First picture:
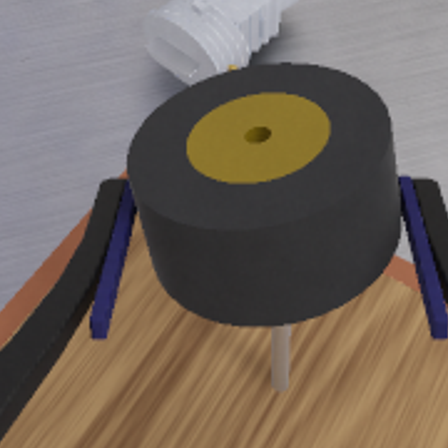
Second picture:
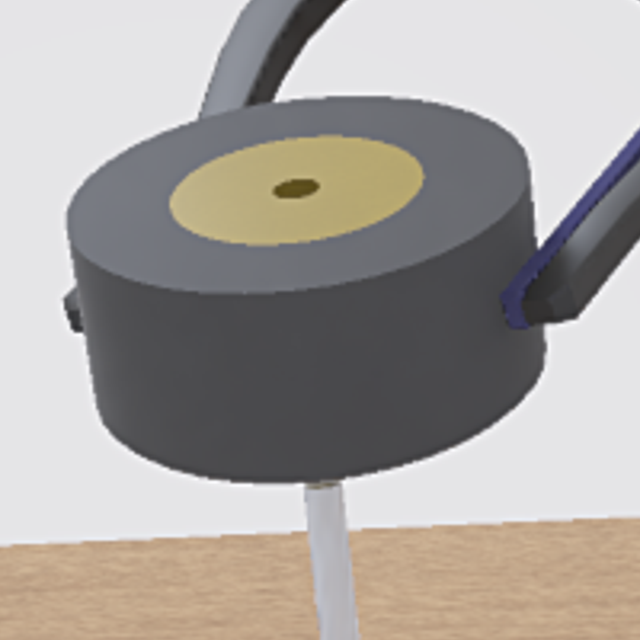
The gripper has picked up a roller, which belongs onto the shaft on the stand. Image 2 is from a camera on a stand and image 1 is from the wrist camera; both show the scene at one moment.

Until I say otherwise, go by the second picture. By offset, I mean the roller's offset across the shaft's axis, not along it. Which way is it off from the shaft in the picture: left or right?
Right
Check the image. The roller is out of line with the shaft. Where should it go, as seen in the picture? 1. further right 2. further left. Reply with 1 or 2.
2
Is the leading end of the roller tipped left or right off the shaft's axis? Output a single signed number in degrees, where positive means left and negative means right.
-1.0
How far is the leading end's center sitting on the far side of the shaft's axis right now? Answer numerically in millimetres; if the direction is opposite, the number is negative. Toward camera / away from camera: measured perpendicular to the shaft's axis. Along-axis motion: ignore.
-0.8
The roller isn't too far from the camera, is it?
No, it isn't.
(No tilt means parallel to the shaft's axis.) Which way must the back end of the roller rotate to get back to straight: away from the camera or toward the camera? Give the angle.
Away from the camera, 17.9°
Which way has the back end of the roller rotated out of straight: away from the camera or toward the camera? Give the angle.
Toward the camera, 17.9°
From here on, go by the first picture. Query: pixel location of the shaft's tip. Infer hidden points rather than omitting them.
(282, 260)
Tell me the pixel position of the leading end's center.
(276, 227)
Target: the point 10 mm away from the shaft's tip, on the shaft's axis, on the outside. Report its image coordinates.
(282, 232)
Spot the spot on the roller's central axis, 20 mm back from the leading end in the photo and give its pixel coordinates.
(259, 143)
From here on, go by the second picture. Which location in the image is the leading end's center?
(320, 376)
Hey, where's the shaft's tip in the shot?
(322, 481)
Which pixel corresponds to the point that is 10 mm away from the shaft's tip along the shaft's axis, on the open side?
(312, 389)
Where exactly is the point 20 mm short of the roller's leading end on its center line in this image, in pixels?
(298, 205)
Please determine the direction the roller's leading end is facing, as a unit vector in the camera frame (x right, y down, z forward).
[0.13, 0.86, 0.49]
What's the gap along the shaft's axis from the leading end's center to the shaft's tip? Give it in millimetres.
11.5 mm
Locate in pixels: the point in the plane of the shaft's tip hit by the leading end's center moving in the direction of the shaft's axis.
(332, 481)
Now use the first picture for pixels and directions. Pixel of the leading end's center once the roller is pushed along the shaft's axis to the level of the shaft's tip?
(275, 259)
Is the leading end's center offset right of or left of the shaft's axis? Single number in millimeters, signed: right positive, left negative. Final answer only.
-1.3
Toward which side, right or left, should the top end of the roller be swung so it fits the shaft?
right
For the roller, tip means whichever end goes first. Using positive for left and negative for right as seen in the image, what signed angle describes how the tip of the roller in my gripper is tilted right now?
-9.2°
